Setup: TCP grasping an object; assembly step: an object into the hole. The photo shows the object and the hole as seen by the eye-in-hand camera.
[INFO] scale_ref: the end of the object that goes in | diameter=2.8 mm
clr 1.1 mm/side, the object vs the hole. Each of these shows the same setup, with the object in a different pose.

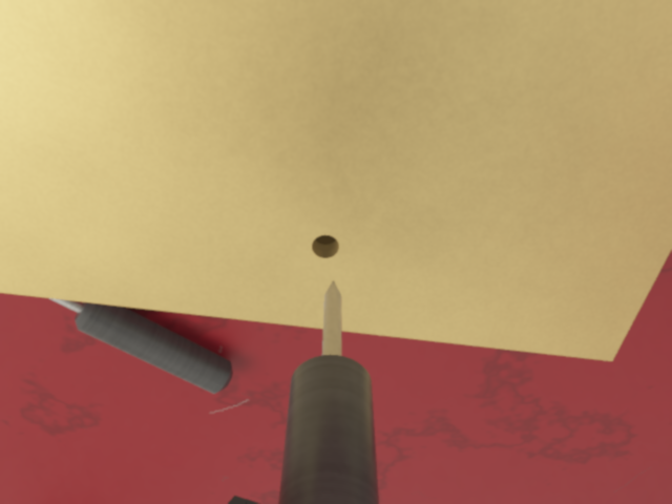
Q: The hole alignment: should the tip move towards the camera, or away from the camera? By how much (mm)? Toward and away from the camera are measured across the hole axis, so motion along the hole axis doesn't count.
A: 0.2 mm away
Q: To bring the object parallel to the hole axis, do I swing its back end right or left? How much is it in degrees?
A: 1 deg right
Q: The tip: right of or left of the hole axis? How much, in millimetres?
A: 1.4 mm right
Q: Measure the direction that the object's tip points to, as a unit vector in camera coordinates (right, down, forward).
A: [0.02, -0.53, 0.85]
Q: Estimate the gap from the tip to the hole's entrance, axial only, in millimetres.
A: 11.6

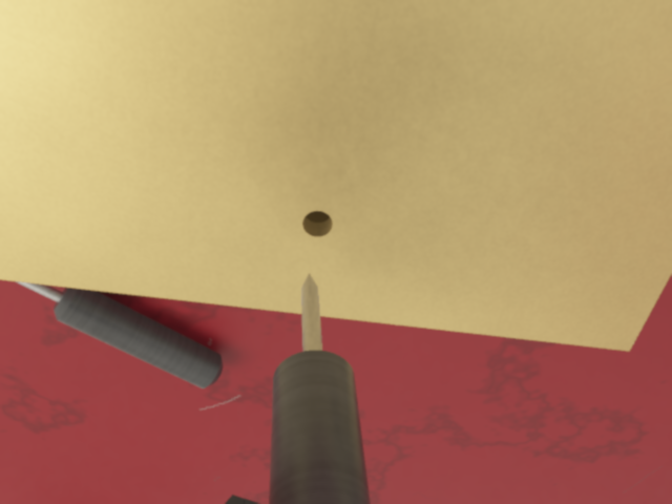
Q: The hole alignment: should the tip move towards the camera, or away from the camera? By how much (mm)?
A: 6.6 mm towards
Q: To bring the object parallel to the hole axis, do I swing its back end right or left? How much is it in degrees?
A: 3 deg left
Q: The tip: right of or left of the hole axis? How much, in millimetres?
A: 1.0 mm left
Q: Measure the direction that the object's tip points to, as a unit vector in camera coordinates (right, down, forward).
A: [-0.05, -0.55, 0.84]
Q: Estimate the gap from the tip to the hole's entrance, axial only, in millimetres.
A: 5.4

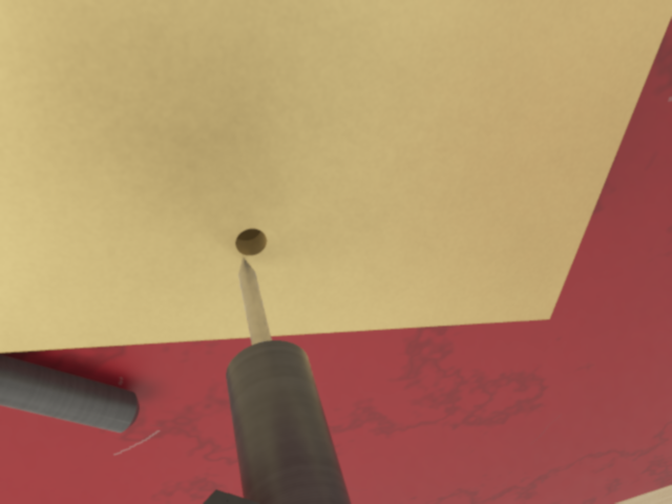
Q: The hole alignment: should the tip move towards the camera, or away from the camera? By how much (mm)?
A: 2.5 mm towards
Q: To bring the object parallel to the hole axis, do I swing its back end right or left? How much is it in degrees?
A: 2 deg right
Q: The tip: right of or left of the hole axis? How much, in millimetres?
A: 1.9 mm left
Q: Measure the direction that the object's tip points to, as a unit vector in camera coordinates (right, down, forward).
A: [-0.24, -0.59, 0.77]
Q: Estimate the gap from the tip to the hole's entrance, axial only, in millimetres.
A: 0.2

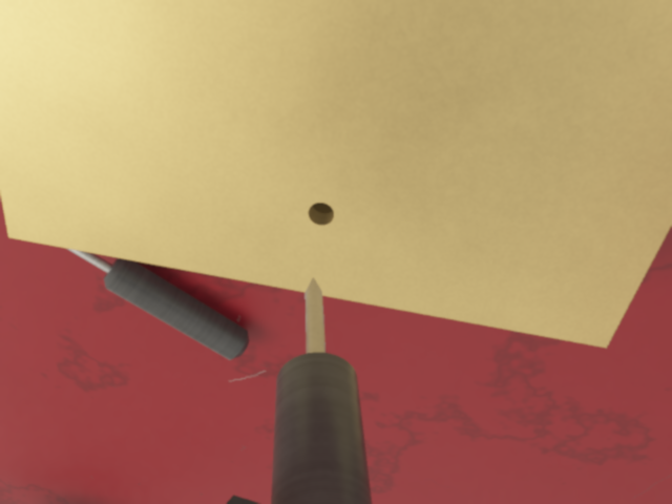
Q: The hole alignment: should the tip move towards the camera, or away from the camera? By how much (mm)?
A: 1.2 mm towards
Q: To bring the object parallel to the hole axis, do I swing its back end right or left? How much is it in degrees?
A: 9 deg left
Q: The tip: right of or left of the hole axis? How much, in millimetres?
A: 1.5 mm right
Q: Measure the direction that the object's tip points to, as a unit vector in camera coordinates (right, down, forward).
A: [-0.04, -0.53, 0.85]
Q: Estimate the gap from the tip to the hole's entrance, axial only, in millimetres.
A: 19.8

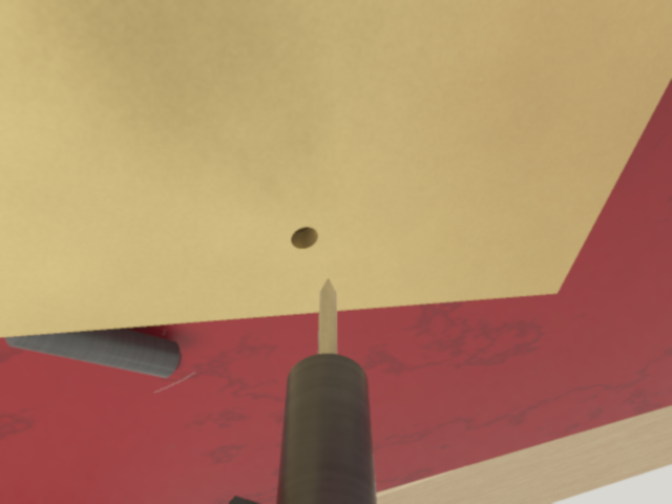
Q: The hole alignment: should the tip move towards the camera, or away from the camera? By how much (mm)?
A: 0.6 mm towards
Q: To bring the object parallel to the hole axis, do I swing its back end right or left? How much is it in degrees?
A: 12 deg right
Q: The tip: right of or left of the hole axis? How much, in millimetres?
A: 1.2 mm right
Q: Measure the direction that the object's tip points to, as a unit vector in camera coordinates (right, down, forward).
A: [0.00, -0.53, 0.85]
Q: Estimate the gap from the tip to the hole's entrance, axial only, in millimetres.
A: 11.3

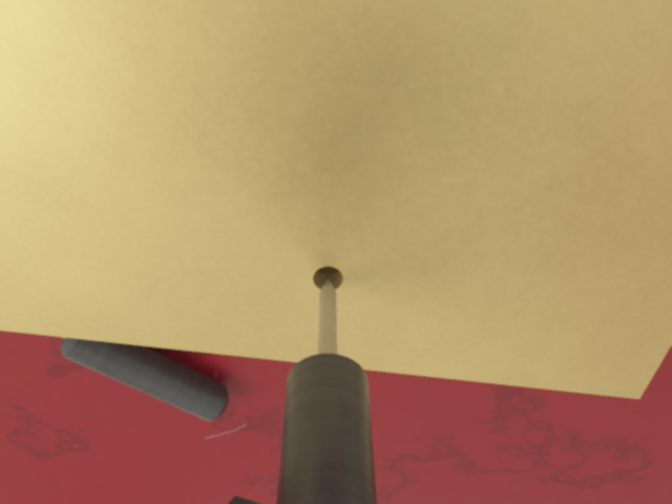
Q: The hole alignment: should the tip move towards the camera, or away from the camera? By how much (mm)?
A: 0.0 mm
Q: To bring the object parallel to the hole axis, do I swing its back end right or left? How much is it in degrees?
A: 0 deg
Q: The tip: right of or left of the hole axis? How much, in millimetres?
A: 0.0 mm
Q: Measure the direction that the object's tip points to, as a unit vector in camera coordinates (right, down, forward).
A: [0.00, -0.53, 0.85]
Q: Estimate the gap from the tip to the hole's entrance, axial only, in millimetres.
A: 0.1

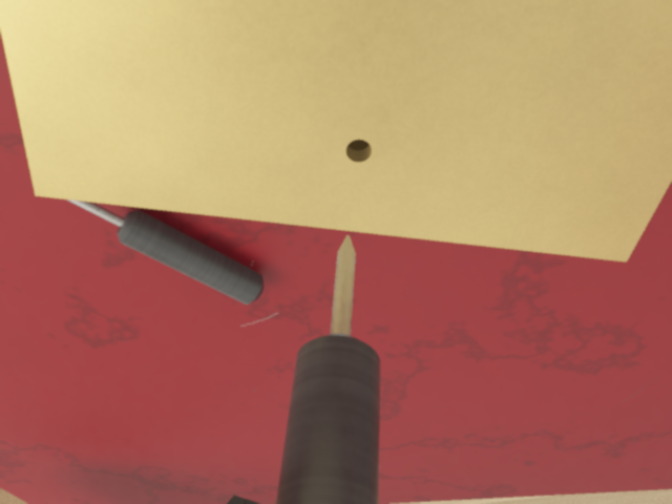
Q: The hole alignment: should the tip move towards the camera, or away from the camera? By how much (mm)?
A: 0.6 mm away
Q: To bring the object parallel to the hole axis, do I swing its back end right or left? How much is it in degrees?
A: 4 deg right
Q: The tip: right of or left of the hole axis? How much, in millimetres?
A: 2.3 mm left
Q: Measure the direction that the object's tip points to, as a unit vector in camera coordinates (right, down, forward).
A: [0.07, -0.68, 0.73]
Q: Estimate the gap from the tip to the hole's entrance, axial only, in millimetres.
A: 28.9

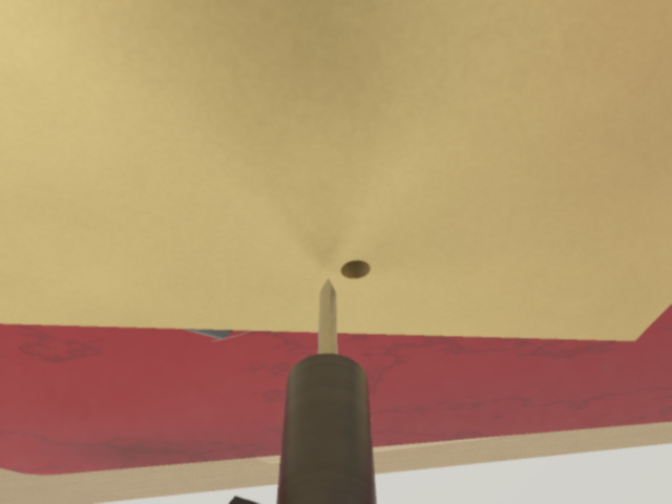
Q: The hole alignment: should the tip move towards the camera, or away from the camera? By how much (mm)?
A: 0.1 mm towards
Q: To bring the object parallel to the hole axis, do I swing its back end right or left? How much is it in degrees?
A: 2 deg right
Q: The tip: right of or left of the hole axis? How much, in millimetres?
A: 4.8 mm left
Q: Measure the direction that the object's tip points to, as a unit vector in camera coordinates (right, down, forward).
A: [0.00, -0.53, 0.85]
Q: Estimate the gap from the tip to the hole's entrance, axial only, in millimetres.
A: 1.4
